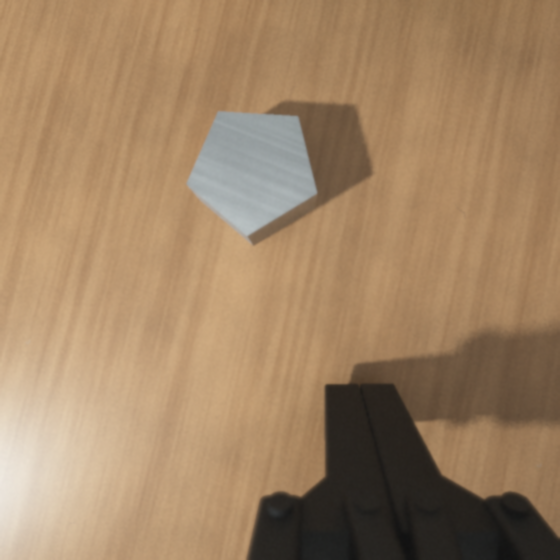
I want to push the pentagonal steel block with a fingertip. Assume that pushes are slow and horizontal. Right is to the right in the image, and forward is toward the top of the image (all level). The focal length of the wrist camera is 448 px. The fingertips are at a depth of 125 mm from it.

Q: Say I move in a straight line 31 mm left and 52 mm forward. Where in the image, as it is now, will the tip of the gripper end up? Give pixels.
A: [247, 225]

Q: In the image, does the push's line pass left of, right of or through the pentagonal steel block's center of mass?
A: Left of it

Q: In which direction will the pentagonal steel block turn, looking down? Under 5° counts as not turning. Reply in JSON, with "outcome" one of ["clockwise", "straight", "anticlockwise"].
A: {"outcome": "clockwise"}

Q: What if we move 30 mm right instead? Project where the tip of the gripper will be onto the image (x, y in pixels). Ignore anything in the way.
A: [468, 409]

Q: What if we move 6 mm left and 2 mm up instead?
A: [337, 409]

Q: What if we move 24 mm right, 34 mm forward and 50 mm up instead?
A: [538, 267]
